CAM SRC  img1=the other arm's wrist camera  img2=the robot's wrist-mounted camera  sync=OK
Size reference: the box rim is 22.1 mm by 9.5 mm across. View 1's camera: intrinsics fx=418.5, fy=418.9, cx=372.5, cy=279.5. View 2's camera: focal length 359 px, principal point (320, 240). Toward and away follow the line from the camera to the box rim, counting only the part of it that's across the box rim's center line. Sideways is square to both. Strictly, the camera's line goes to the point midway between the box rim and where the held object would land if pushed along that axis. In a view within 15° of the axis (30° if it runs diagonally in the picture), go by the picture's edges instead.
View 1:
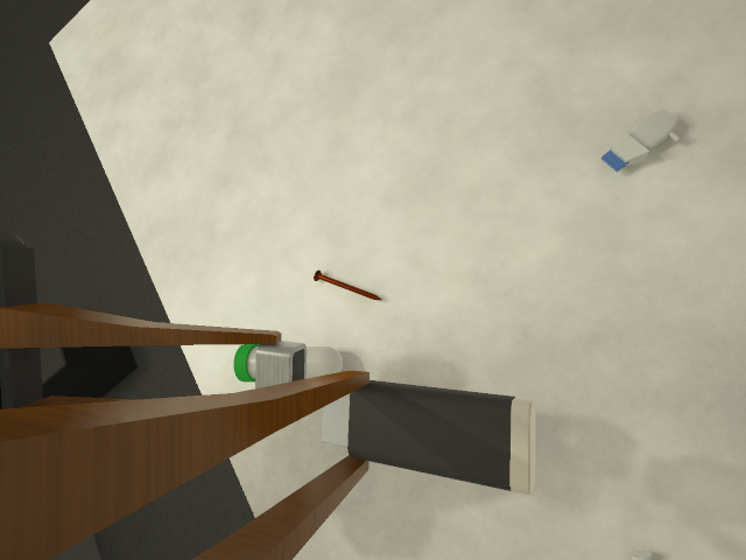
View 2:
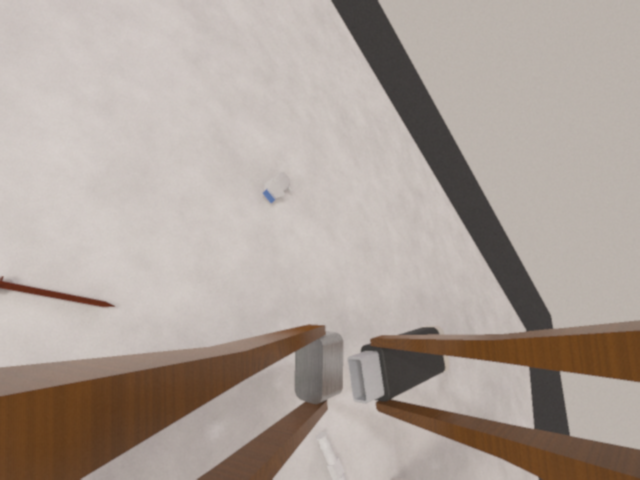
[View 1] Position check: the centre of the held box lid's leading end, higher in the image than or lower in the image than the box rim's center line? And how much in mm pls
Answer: Higher, 12.1 mm
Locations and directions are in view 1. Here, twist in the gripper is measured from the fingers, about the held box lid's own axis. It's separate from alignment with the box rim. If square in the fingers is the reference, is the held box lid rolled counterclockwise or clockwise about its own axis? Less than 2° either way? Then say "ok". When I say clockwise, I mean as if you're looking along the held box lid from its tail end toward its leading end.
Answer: ok
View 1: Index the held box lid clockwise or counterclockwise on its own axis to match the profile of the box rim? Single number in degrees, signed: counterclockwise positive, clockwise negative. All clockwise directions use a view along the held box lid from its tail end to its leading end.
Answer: +9
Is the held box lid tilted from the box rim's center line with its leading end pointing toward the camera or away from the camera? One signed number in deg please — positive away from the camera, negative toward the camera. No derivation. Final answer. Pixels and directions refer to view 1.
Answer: +10
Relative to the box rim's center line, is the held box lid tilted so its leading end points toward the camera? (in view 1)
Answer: No
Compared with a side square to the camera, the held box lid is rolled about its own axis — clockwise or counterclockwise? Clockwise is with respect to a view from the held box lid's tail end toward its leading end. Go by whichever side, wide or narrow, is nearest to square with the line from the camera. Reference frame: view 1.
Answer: Clockwise
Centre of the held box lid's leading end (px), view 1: (298, 377)
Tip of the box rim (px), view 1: (329, 412)
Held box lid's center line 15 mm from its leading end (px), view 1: (267, 373)
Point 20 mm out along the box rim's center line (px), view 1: (289, 406)
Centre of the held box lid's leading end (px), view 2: (329, 361)
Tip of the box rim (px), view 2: (357, 379)
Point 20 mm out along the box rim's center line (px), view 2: (328, 391)
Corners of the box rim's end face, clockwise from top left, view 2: (346, 356), (361, 357), (368, 404), (353, 401)
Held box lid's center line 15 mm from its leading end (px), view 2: (309, 368)
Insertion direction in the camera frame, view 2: [0.72, 0.00, 0.69]
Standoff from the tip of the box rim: 16.5 mm
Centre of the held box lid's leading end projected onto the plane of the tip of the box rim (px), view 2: (352, 354)
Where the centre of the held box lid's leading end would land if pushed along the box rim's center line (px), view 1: (331, 381)
